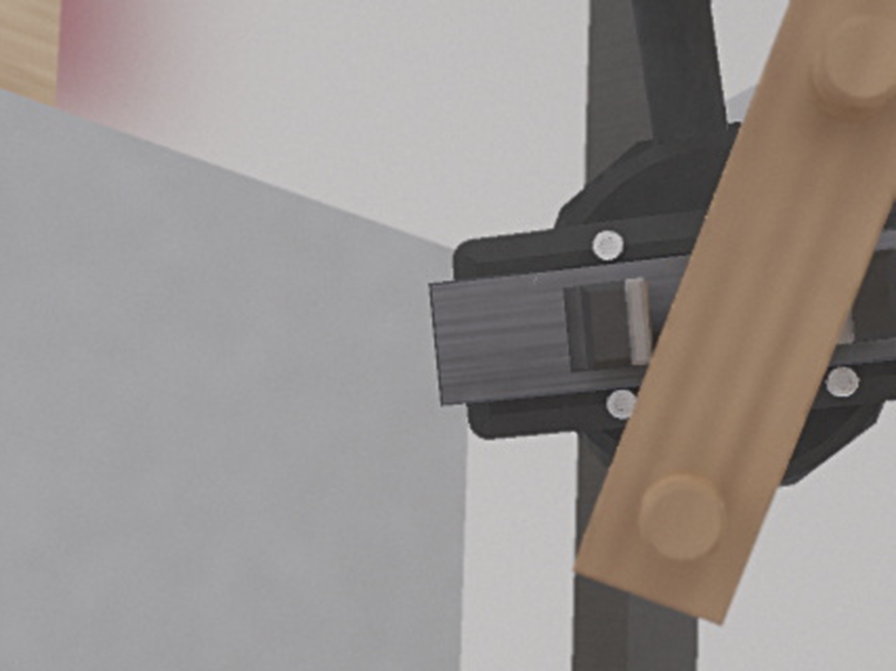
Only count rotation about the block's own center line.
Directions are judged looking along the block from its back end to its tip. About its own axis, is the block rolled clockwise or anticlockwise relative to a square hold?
Anticlockwise
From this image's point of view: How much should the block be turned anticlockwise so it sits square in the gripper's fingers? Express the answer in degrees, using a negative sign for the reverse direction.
26
